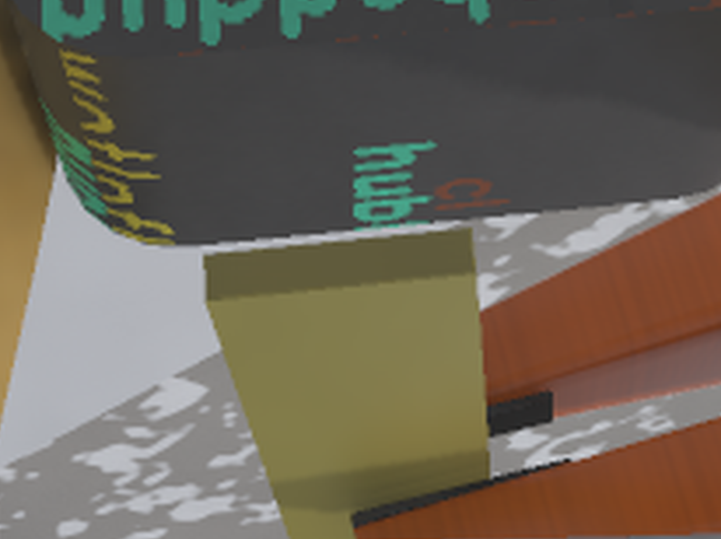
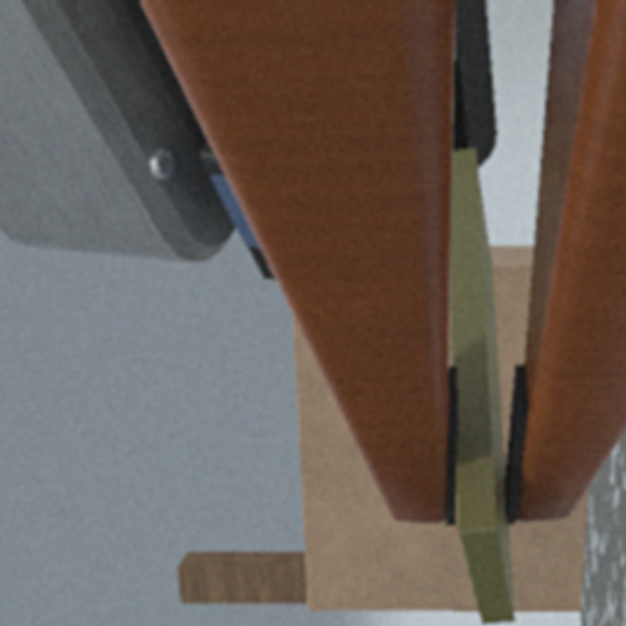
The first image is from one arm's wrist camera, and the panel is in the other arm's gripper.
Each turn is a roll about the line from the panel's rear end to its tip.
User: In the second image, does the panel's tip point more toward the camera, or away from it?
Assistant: away
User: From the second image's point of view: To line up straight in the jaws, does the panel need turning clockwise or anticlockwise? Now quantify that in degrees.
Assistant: clockwise, 9°
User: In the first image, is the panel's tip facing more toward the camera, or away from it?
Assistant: toward
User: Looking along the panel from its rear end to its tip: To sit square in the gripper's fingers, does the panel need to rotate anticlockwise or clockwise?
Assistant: clockwise
